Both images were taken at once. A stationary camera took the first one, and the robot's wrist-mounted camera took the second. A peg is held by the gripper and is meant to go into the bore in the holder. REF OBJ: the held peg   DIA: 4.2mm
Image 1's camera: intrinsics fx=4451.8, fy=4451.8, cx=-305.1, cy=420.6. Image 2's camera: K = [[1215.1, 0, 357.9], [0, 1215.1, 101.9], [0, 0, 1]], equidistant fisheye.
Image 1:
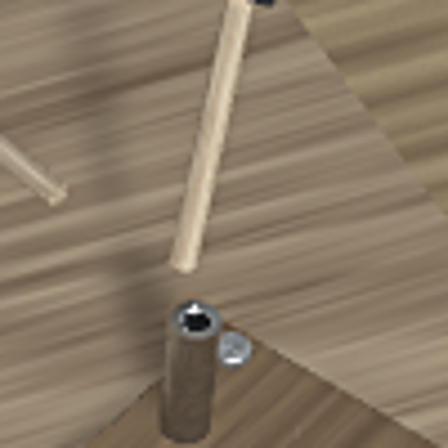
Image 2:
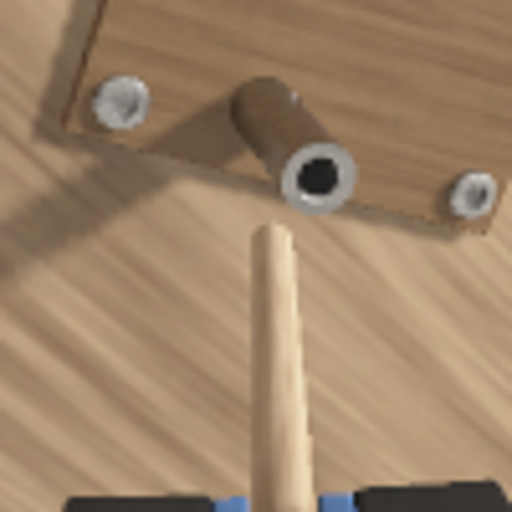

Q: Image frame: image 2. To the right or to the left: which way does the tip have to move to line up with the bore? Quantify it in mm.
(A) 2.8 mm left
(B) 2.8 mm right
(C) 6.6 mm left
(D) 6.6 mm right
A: D

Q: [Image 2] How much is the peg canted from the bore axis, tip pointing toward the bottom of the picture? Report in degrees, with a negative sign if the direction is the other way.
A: 3

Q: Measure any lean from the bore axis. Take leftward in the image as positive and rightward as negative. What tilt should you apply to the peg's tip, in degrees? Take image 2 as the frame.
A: 14°

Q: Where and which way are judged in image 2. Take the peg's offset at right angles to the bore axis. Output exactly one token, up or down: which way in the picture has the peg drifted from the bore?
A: down
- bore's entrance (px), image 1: [195, 319]
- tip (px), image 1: [182, 263]
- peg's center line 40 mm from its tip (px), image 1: [231, 37]
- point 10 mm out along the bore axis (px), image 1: [200, 273]
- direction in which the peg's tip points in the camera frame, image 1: [-0.12, 0.82, 0.56]
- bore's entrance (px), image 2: [319, 179]
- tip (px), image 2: [271, 242]
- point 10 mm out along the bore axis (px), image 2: [349, 216]
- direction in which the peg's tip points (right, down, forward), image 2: [-0.08, -0.28, 0.96]
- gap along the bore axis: 4.6 mm
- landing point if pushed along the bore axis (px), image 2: [260, 224]
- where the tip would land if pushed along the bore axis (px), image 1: [180, 284]

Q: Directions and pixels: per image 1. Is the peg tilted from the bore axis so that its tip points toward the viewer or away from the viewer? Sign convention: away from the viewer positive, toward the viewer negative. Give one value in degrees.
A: -14

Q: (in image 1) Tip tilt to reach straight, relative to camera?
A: 14° away from the camera.

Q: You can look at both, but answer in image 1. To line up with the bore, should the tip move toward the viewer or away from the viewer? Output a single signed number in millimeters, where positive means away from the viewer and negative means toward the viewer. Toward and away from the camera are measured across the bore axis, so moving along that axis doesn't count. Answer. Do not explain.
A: -7.2

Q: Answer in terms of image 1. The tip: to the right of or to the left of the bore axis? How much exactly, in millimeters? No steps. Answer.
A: left, 3.0 mm

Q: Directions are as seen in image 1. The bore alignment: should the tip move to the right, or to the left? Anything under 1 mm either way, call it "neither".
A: right
